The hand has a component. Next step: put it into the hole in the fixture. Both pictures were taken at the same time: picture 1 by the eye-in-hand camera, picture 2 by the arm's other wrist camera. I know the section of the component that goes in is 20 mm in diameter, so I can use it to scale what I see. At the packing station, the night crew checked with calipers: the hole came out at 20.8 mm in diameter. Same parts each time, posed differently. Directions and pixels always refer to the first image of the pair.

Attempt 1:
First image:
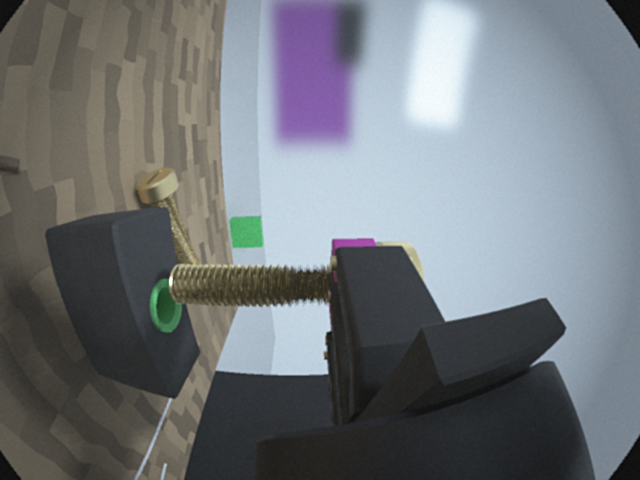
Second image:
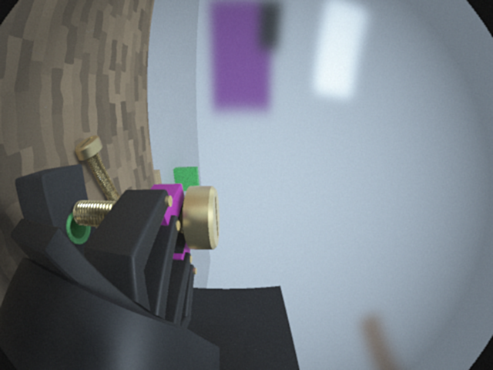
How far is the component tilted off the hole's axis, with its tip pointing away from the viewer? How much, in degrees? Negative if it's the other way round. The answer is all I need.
0

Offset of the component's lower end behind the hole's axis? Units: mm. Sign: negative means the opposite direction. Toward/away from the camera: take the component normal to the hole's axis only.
-9.7

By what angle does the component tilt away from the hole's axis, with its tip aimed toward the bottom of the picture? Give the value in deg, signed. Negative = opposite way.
0

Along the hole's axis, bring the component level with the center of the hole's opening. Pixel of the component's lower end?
[159, 282]

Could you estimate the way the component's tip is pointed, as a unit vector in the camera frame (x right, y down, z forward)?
[-1.00, 0.02, -0.03]

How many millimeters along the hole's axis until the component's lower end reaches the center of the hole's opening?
12.0 mm

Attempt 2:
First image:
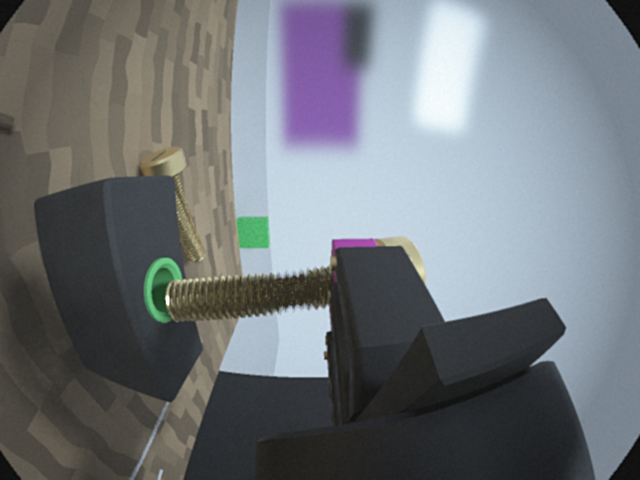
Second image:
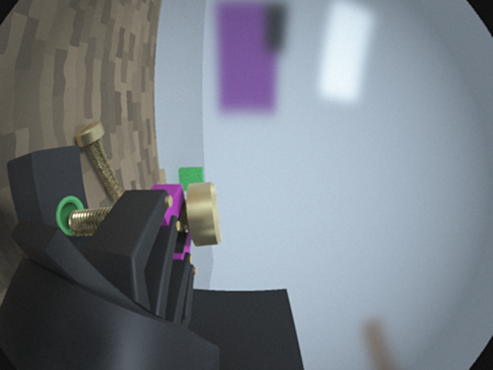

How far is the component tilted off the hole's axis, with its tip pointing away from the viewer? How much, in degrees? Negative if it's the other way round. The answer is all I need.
-5

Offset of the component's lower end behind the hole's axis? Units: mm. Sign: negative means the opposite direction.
4.6

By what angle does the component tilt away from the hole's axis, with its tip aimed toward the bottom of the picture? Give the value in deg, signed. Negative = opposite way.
7

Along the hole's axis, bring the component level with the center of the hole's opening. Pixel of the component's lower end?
[172, 300]

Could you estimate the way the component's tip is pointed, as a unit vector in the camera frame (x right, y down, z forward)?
[-0.99, 0.10, -0.12]

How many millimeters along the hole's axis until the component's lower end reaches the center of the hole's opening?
1.5 mm

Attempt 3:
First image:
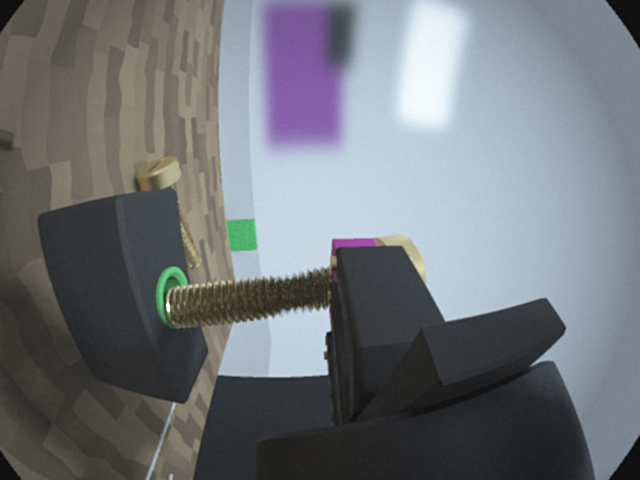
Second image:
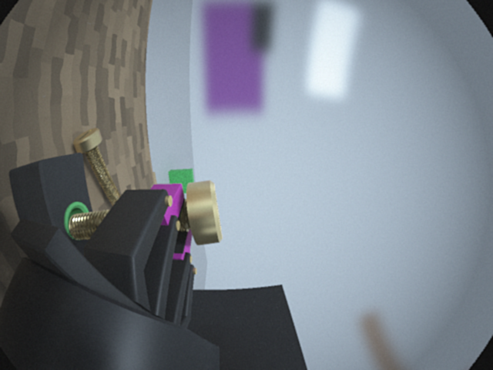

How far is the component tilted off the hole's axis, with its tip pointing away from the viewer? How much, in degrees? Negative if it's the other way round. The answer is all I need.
-2

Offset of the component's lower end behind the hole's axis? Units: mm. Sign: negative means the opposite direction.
-3.7

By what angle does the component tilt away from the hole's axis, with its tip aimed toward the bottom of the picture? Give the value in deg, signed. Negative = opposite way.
7

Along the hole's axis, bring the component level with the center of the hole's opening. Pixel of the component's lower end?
[172, 307]

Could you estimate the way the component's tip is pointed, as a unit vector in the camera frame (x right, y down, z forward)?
[-0.98, 0.14, -0.13]

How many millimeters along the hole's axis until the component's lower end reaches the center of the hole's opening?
1.4 mm

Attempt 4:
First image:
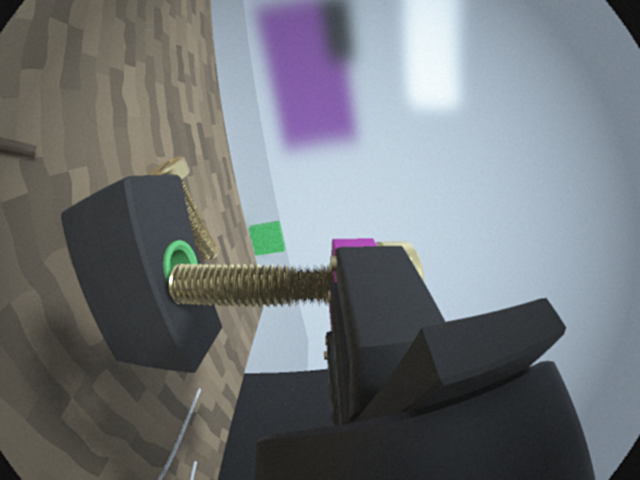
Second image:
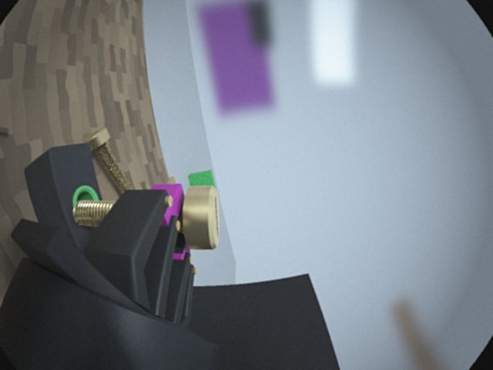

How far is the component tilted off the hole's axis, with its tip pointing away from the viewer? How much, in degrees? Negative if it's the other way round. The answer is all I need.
-6

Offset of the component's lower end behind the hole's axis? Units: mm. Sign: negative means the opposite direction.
-9.1

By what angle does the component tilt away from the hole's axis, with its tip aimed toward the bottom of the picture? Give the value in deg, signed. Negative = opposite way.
-7

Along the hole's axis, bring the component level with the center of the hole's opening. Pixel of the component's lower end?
[176, 283]

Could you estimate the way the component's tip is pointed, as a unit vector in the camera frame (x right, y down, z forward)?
[-1.00, 0.02, -0.03]

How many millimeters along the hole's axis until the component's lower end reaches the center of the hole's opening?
1.6 mm

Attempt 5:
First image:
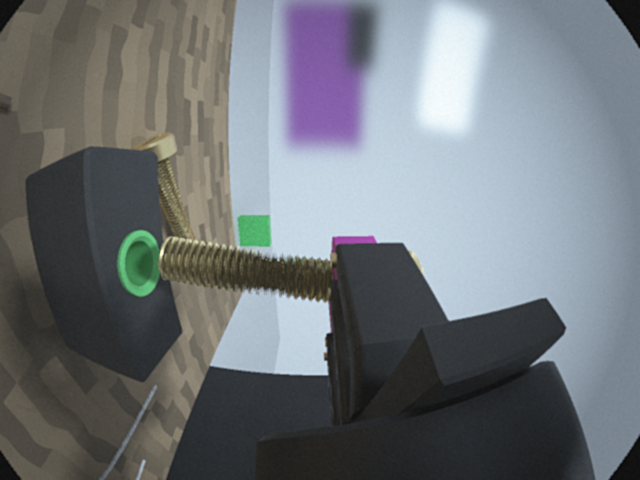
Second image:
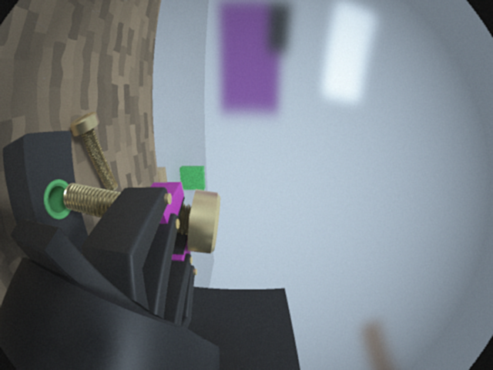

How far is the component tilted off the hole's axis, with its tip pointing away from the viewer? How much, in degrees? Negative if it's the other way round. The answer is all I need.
-11

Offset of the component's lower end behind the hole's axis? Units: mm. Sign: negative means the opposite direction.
3.9

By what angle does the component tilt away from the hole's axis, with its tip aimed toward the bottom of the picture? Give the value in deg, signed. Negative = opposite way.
-6

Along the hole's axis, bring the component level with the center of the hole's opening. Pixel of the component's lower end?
[148, 256]

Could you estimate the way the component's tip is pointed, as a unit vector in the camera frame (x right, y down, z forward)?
[-0.98, -0.14, -0.17]

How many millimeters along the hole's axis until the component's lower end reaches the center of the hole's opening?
11.8 mm

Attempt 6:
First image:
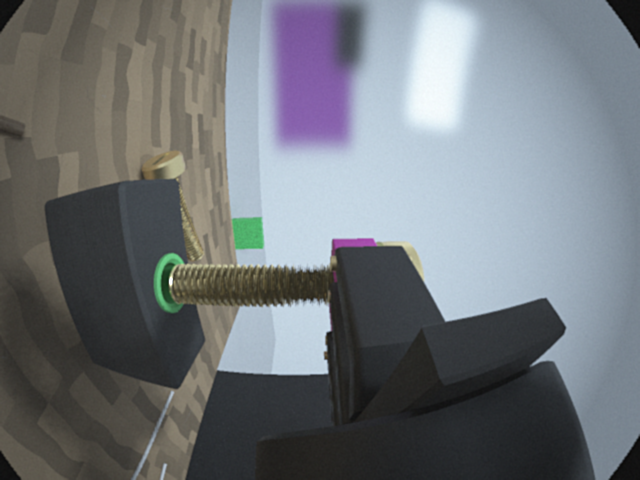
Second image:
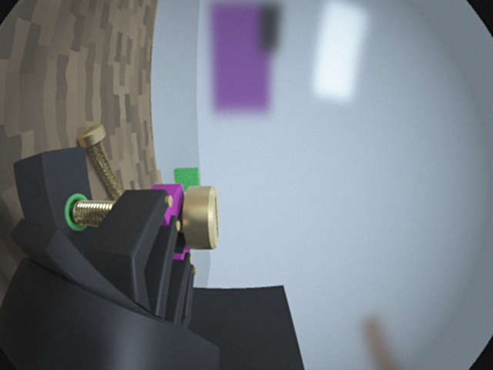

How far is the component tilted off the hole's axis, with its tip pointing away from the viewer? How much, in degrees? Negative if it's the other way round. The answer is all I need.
0

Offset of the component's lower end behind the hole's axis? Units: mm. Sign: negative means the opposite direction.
0.0

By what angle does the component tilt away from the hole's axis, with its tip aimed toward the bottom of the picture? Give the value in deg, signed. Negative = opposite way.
0

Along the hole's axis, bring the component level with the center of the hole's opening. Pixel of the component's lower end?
[174, 283]

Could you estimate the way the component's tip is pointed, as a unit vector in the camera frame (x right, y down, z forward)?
[-1.00, 0.02, -0.03]

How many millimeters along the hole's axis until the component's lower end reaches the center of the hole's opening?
2.6 mm
